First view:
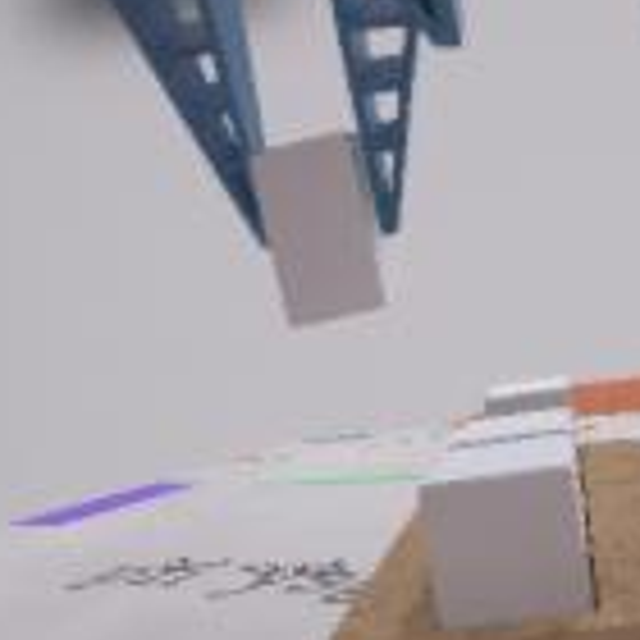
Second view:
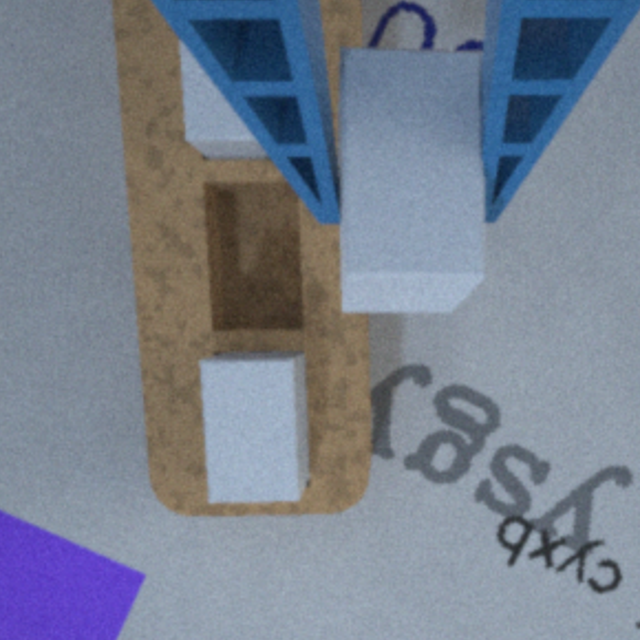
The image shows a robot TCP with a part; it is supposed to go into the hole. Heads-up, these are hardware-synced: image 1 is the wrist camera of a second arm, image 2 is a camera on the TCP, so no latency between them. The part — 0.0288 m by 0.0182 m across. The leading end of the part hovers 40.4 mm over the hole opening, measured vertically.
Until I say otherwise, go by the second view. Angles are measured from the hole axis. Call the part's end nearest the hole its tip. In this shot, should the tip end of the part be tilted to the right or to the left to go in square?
It should be tilted to the right.
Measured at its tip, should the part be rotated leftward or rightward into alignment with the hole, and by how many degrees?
Rightward, 4°
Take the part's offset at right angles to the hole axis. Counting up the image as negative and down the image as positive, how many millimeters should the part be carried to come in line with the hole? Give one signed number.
+3.0 mm
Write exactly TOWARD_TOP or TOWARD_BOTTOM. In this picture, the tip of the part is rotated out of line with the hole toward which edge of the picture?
TOWARD_BOTTOM
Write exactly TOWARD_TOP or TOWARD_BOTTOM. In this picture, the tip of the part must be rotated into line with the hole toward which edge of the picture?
TOWARD_TOP
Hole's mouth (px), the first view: (535, 491)
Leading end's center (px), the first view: (351, 305)
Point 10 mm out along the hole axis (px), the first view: (527, 440)
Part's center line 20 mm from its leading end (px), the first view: (326, 202)
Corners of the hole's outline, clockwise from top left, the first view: (489, 484), (584, 471), (587, 499), (478, 514)
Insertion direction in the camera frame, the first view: [0.14, 0.99, 0.08]
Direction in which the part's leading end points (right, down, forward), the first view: [0.20, 0.95, 0.23]
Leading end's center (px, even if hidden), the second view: (394, 224)
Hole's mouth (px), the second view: (254, 257)
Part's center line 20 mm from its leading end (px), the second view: (405, 190)
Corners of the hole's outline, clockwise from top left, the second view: (203, 182), (298, 182), (304, 329), (212, 330)
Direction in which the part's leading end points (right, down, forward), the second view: [-0.12, -0.06, 0.99]
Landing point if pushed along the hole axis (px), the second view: (393, 243)
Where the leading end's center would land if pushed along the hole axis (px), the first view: (384, 514)
